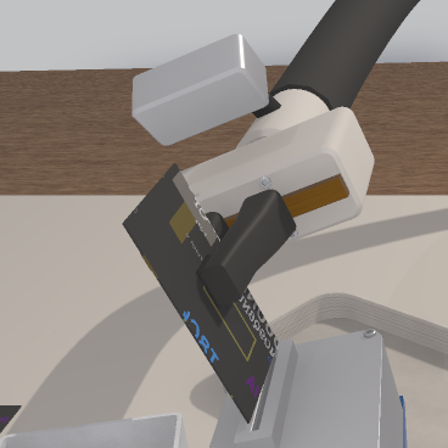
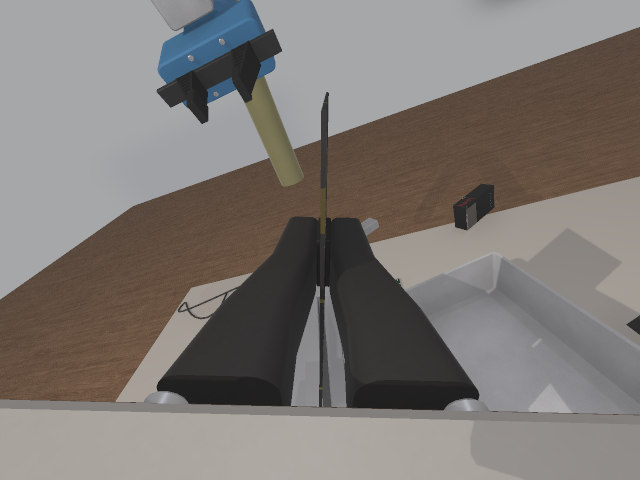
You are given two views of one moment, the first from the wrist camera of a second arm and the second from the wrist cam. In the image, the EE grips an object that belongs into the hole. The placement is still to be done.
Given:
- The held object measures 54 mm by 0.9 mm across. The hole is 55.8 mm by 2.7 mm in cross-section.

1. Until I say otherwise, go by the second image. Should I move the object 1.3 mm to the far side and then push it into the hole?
Not yet. Swing the object's tail end 10 degrees left, pivoting on its tip. Roll it 4 degrees counterclockwise, as seen from its tail end. Then make that move, and push it straight in.

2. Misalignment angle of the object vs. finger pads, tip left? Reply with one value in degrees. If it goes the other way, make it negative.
0

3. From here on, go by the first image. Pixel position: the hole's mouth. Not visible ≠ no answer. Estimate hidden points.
(265, 386)

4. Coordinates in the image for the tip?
(264, 380)

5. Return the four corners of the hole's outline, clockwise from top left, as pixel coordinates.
(272, 349), (278, 348), (258, 429), (251, 430)

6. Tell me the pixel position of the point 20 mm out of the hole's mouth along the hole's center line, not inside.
(249, 343)

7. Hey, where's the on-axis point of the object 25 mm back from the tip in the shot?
(234, 329)

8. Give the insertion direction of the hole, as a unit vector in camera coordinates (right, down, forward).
[0.23, 0.87, 0.43]

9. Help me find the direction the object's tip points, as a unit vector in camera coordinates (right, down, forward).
[0.39, 0.82, 0.42]

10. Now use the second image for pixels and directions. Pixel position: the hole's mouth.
(322, 342)

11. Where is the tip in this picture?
(322, 342)

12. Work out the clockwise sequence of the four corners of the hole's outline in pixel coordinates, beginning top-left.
(317, 296), (322, 295), (331, 413), (323, 415)

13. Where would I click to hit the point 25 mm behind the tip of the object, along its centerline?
(323, 294)

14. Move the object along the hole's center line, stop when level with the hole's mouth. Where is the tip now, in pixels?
(323, 345)

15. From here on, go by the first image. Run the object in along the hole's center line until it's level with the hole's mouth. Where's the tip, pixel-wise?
(266, 384)
